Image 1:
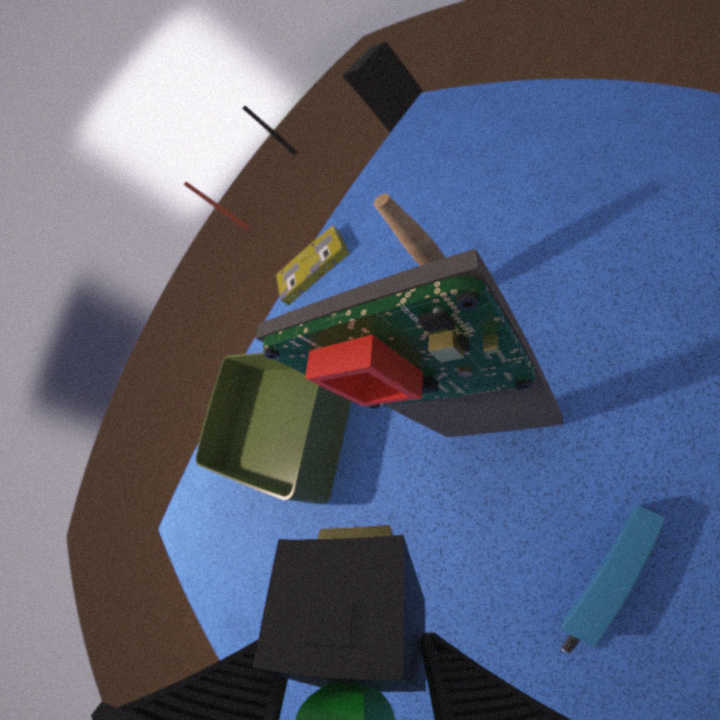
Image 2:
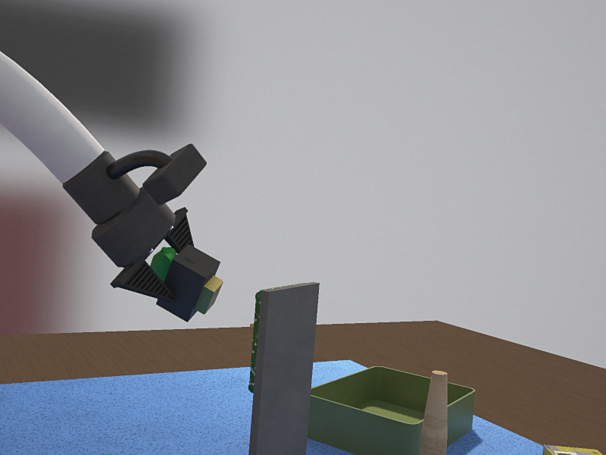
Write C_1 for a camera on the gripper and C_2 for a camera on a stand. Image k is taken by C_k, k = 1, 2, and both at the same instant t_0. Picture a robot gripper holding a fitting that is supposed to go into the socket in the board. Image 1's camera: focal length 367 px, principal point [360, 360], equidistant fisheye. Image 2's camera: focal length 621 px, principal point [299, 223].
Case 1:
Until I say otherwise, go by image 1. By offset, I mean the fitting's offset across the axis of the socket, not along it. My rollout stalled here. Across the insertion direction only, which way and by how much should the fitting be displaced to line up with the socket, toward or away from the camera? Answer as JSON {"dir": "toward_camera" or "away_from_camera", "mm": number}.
{"dir": "away_from_camera", "mm": 16.9}

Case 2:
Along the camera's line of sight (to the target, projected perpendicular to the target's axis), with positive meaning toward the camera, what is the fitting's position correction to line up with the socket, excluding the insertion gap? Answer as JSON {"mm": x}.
{"mm": -16.9}

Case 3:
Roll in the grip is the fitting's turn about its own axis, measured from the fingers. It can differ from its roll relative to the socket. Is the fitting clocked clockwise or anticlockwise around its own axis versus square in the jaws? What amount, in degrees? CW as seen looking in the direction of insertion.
anticlockwise, 18 deg

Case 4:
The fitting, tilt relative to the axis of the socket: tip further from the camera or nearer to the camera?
further

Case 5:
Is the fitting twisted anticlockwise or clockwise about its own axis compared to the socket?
clockwise

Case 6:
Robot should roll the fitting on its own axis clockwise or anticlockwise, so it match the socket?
anticlockwise
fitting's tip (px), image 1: [365, 546]
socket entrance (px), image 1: [365, 389]
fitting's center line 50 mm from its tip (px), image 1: [355, 694]
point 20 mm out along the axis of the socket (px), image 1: [361, 436]
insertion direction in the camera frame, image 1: [0.09, -0.91, 0.40]
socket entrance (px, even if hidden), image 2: [275, 316]
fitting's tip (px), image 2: [214, 297]
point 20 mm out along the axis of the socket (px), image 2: [257, 313]
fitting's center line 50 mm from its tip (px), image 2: [170, 273]
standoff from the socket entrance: 61.6 mm
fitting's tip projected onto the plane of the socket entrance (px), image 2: [269, 307]
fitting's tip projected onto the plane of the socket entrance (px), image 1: [379, 375]
